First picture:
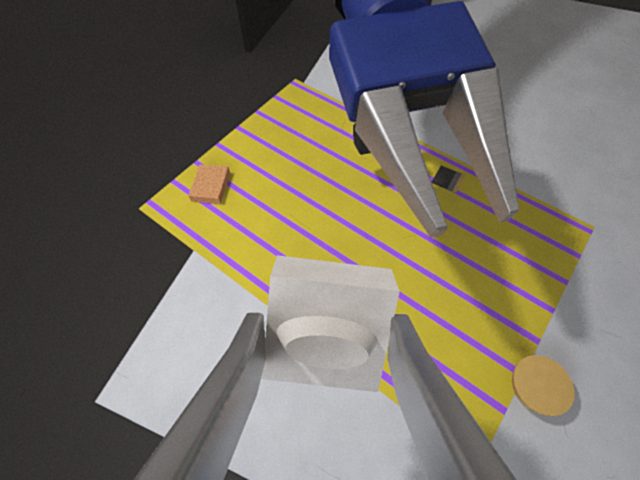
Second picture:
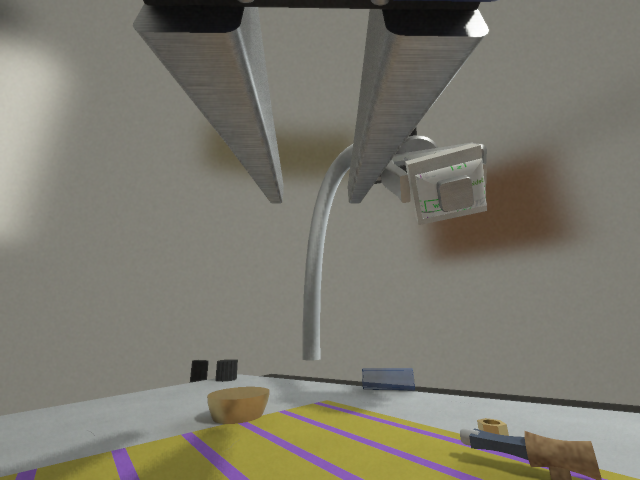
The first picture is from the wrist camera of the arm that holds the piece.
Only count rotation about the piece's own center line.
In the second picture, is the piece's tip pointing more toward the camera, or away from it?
toward

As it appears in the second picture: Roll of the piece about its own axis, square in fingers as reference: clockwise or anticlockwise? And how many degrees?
6.9 deg anticlockwise

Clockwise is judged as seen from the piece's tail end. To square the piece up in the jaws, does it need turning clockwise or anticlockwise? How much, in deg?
6.9 deg anticlockwise

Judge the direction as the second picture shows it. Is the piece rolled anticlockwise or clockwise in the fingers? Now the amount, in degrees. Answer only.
6.9 deg anticlockwise
